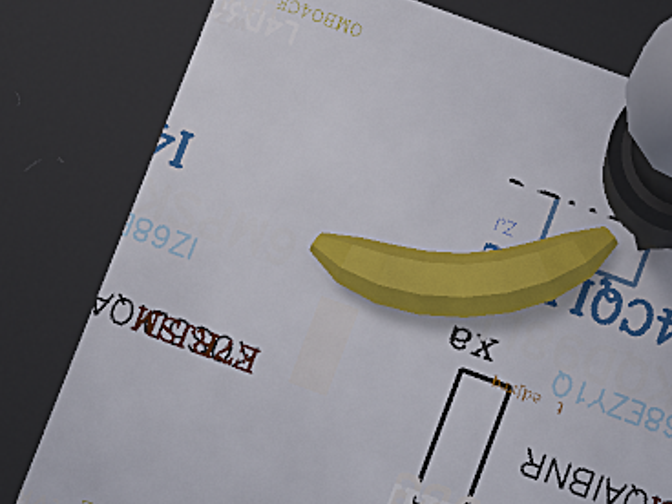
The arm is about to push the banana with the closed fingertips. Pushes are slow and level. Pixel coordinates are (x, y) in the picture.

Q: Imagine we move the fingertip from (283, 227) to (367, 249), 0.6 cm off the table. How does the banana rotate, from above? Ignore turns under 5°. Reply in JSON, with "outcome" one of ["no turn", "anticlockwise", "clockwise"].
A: {"outcome": "no turn"}
